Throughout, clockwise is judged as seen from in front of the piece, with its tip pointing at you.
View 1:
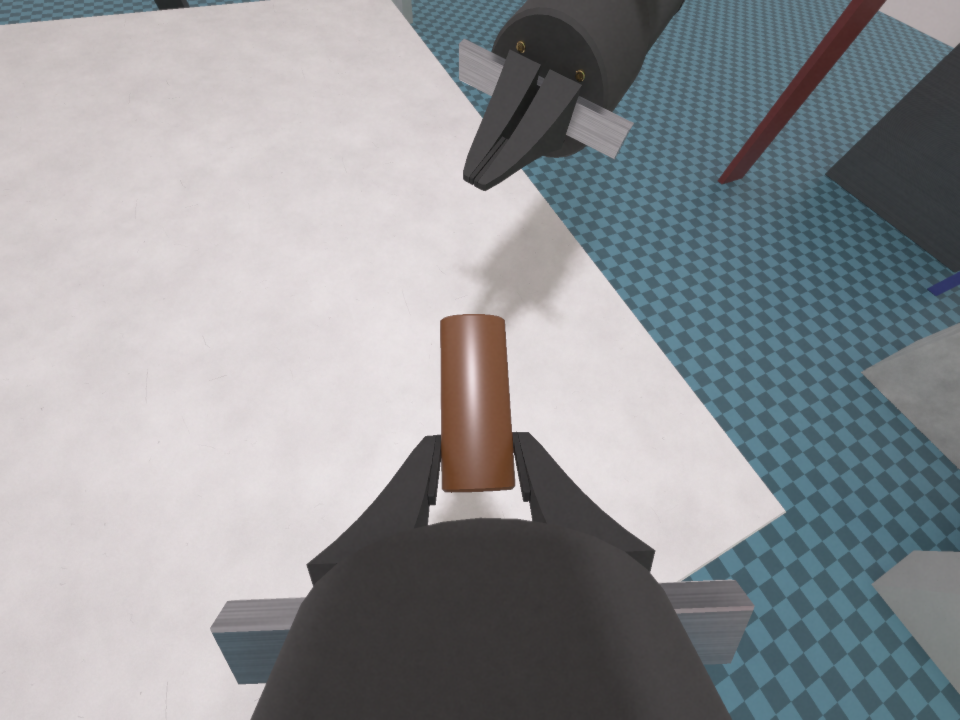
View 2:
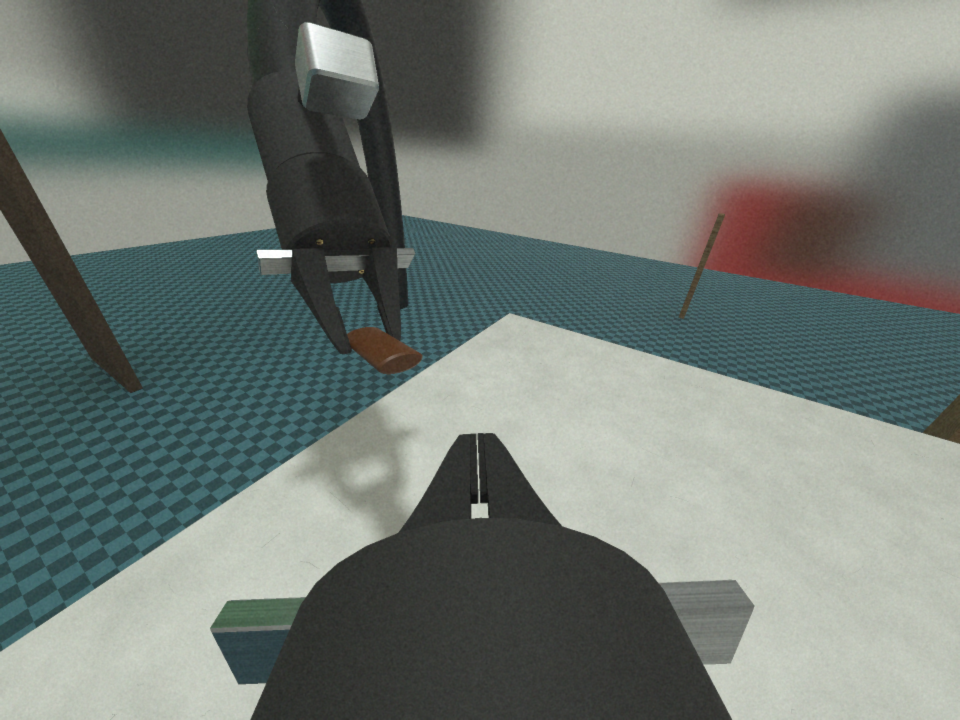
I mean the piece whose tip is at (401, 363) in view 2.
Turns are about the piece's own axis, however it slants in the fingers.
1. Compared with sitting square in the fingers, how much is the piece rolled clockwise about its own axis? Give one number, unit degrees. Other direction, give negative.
-5
